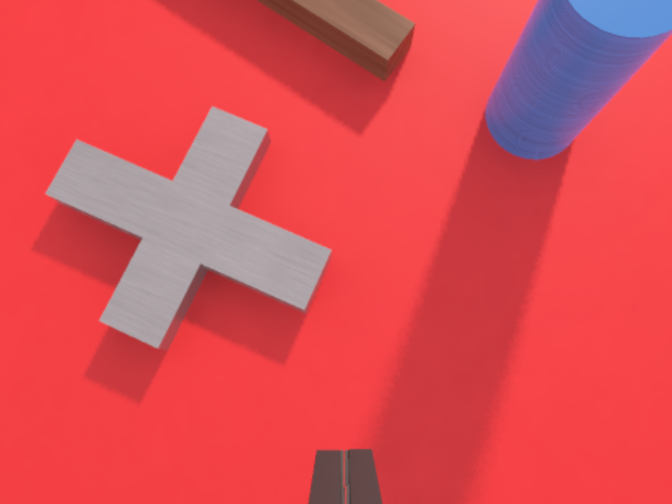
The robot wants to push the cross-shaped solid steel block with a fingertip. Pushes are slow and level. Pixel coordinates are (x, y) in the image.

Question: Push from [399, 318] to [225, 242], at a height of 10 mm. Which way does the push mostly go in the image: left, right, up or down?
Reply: left

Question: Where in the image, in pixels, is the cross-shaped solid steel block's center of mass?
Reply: [190, 225]

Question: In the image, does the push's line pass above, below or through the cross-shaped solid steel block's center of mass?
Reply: Through it

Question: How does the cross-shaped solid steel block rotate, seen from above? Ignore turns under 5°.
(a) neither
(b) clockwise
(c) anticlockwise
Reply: a
